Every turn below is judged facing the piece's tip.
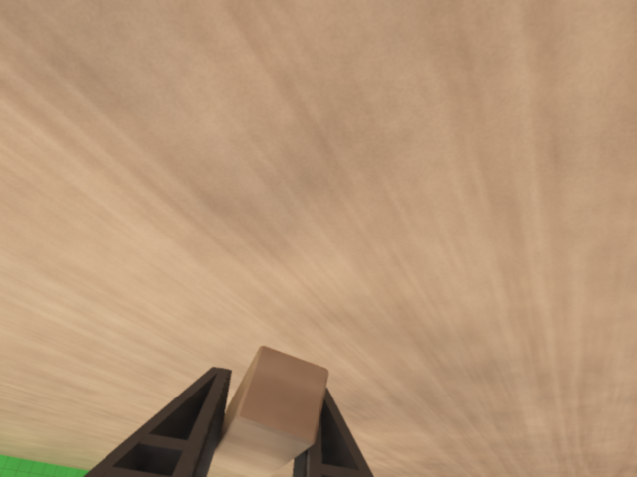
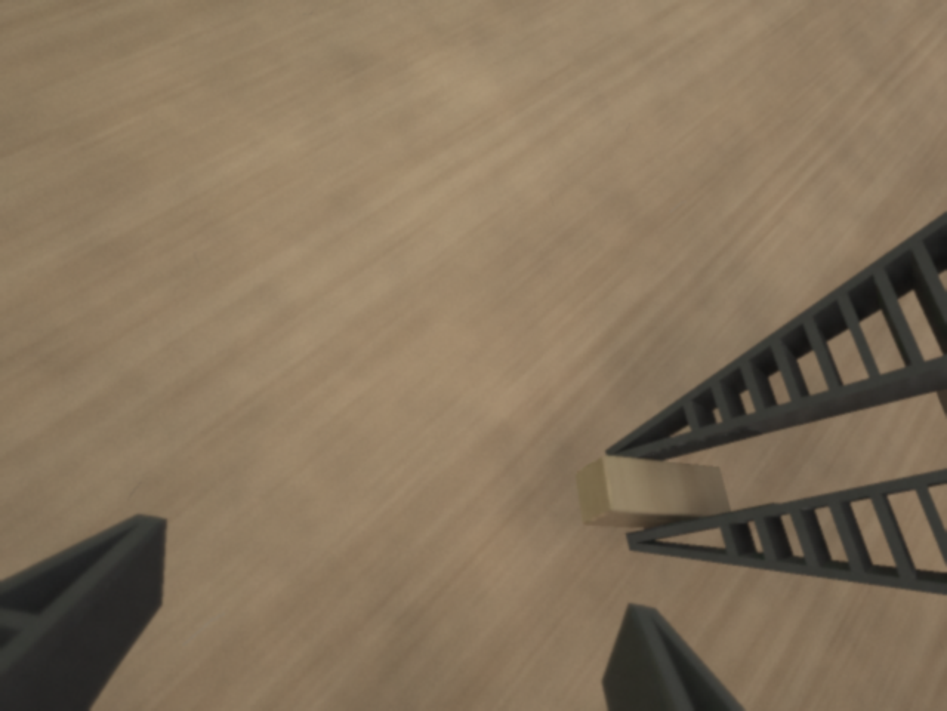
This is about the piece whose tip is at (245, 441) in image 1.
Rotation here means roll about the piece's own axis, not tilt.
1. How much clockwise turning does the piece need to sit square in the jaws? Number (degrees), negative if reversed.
+6

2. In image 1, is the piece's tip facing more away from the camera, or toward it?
Away
